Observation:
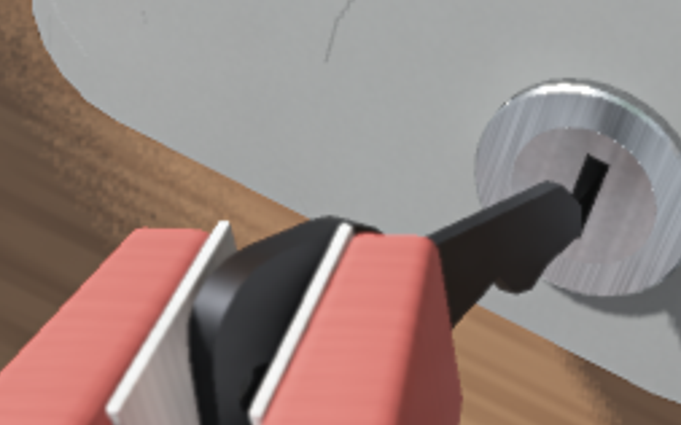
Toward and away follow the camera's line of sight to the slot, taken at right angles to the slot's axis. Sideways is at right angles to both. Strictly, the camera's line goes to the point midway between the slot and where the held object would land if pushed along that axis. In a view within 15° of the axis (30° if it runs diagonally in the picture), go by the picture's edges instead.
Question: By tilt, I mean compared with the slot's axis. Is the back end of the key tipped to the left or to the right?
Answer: left
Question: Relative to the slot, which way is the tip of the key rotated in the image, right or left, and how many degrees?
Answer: Right, 15.8 degrees
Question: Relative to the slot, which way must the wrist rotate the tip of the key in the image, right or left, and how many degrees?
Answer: Left, 15.8 degrees
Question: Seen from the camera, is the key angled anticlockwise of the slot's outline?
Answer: Yes
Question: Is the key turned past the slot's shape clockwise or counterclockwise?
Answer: counterclockwise
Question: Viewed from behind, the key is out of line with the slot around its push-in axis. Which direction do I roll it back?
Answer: Clockwise
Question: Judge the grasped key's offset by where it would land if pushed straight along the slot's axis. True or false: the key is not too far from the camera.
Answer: True
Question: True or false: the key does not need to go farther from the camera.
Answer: False
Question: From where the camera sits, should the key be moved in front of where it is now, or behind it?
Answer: behind
